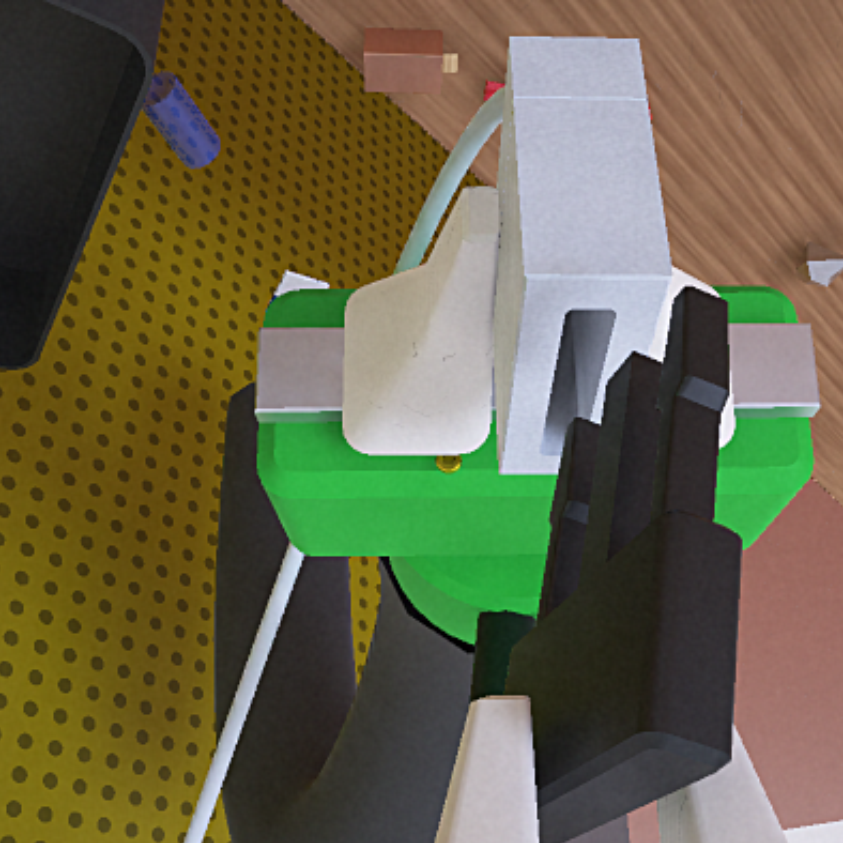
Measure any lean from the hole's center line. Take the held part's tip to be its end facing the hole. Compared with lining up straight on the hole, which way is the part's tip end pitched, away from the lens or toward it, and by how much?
Away from the lens, 5°
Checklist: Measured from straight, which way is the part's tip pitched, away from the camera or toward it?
The tip is pitched 5° away from the camera.
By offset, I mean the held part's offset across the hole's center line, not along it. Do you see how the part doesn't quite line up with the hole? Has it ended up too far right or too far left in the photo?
It's ended up too far right.
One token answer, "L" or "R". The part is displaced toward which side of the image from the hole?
R
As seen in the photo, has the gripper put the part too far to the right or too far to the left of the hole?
It has put it too far to the right.
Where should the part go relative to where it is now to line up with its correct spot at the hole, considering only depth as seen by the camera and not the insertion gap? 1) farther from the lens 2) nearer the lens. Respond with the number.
1
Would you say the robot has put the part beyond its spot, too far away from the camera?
No
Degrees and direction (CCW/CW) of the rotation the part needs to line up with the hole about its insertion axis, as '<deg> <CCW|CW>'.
18 CCW
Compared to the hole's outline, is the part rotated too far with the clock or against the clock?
with
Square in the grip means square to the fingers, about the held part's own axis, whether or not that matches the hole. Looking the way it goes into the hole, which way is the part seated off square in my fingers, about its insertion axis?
Clockwise
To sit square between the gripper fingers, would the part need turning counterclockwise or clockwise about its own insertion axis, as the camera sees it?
Counterclockwise
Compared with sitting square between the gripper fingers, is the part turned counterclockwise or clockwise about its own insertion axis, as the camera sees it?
Clockwise
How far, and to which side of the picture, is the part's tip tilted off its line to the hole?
10° to the right
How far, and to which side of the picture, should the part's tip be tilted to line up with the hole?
10° to the left
